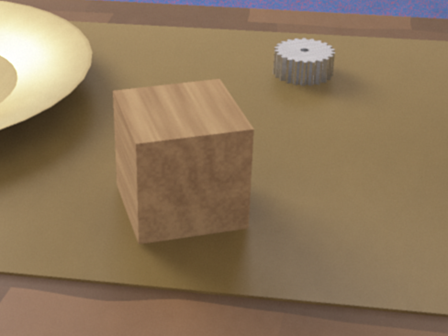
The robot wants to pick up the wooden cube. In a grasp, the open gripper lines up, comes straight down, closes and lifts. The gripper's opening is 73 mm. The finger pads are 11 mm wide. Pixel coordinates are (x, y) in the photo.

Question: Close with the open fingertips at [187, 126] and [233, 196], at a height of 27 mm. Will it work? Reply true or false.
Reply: true
